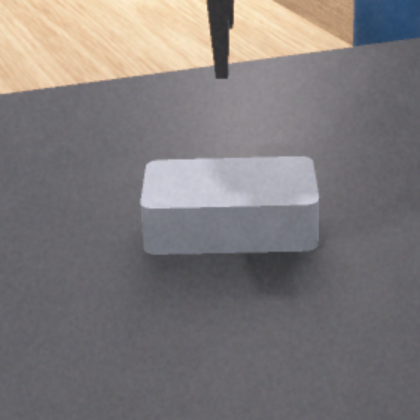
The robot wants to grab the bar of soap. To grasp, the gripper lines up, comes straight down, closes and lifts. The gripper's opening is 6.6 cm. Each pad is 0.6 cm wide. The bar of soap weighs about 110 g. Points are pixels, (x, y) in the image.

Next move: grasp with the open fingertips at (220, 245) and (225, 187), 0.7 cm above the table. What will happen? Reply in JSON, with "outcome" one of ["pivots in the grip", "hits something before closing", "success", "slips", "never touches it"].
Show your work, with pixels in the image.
Way in: clear.
The fingers overlap it by 1.9 cm from their tips.
Width at the pads: 5.7 cm
Once gripped, the pads press on it head-on.
Weight: about 110 g
Center of mass: (229, 203), 0.4 cm horizontally from the middle of where it's gripped
The pads can hold that.
Answer: {"outcome": "success"}
